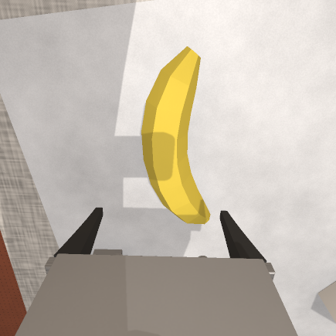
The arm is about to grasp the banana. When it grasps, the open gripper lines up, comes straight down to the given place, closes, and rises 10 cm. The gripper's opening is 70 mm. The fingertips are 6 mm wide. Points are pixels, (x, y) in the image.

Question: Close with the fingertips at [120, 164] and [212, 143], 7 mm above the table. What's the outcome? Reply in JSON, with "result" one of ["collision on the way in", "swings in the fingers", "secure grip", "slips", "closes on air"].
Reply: {"result": "secure grip"}
